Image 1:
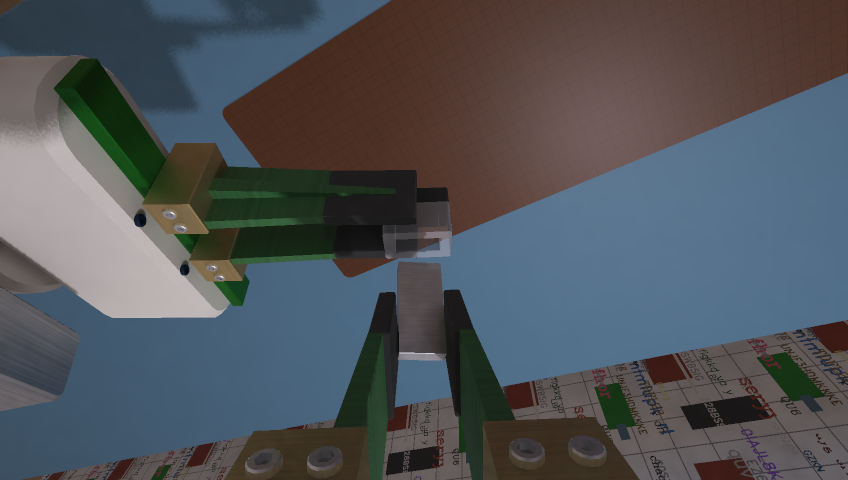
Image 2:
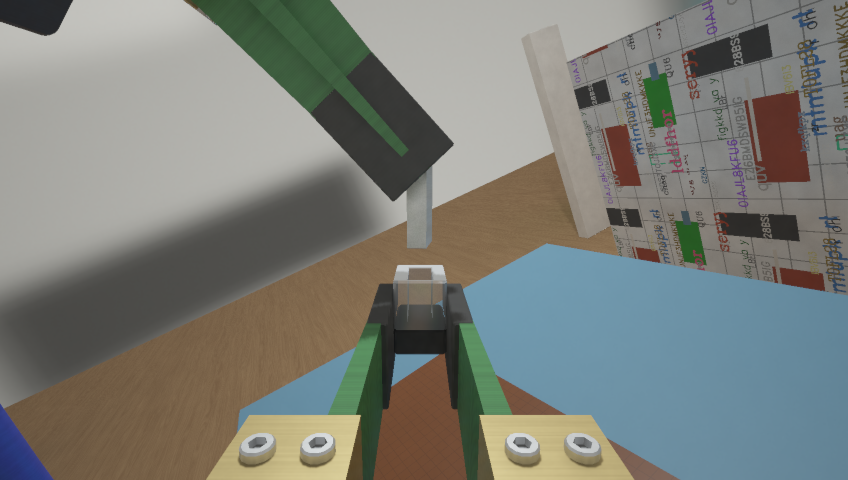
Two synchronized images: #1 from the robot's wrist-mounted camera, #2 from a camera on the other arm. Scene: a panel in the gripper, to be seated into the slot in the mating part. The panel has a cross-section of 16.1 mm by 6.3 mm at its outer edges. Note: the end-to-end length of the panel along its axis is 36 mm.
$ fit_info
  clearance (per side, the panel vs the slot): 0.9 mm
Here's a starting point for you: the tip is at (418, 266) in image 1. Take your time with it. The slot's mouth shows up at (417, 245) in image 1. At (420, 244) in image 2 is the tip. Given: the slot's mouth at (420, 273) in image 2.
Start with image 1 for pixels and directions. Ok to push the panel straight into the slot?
No. Turn the panel 8 degrees counterclockwise, as seen from its rear end. Then guide it straight in.

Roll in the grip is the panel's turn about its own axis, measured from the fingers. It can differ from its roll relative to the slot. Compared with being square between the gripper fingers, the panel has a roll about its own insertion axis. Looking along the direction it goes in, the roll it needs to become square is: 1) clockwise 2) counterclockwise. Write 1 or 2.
2

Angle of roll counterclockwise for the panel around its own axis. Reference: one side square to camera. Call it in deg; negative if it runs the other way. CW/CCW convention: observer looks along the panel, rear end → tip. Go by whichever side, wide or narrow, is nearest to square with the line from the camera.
-8

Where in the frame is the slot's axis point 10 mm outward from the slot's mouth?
(418, 266)

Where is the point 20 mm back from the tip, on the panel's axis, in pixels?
(420, 313)

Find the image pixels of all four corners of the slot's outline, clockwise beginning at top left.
(394, 240), (440, 238), (439, 250), (395, 252)

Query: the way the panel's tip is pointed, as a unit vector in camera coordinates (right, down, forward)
[-0.03, -0.80, 0.59]

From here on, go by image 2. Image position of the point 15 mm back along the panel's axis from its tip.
(420, 200)

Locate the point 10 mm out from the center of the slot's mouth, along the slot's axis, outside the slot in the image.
(420, 244)

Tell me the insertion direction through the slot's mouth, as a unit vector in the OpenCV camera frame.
[0.00, 0.99, 0.16]

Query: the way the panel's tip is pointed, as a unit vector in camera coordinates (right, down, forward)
[0.00, 0.99, 0.16]

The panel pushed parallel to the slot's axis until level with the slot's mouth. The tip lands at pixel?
(420, 273)

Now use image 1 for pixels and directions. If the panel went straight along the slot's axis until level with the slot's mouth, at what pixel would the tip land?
(417, 245)
